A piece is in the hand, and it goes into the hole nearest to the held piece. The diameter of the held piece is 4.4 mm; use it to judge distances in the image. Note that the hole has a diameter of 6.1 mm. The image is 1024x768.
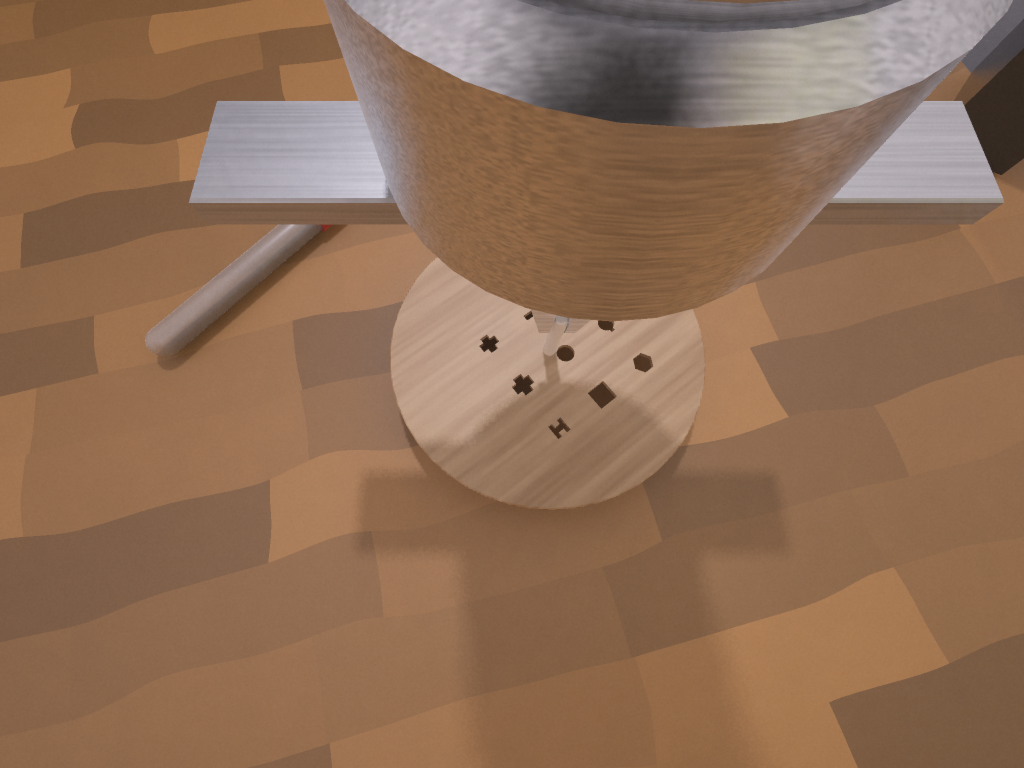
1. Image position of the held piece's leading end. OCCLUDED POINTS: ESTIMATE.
(549, 349)
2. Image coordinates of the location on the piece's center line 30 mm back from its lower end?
(558, 325)
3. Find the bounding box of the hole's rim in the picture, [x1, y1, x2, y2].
[556, 344, 574, 361]
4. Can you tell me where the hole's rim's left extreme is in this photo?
(556, 351)
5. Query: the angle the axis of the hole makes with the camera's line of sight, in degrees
24 deg
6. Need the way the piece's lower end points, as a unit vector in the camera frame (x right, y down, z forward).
[0.00, 0.15, 0.99]
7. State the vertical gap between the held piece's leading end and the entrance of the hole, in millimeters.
0.4 mm
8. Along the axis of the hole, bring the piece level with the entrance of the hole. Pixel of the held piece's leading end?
(549, 350)
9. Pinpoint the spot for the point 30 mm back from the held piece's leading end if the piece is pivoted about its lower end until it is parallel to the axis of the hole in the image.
(557, 307)
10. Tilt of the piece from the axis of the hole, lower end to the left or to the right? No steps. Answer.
left
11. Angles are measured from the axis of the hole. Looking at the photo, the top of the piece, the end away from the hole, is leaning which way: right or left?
right
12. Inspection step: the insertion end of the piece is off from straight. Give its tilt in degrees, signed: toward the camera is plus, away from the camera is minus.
-10°
